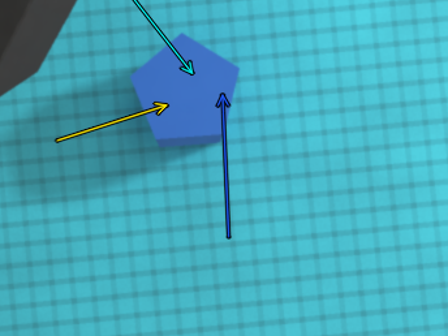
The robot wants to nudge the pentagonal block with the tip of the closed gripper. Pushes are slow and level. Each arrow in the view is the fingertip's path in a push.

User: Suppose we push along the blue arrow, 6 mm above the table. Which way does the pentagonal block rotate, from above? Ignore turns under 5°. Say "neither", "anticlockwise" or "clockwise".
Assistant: anticlockwise
